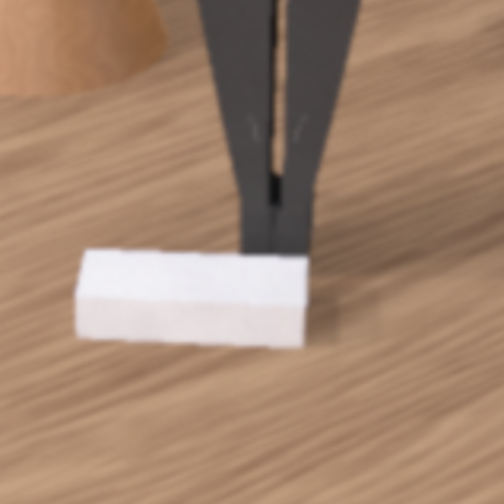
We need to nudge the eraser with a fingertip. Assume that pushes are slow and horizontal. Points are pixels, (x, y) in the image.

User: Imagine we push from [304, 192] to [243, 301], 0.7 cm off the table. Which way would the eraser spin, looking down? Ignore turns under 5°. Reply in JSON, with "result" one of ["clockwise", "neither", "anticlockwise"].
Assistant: {"result": "clockwise"}
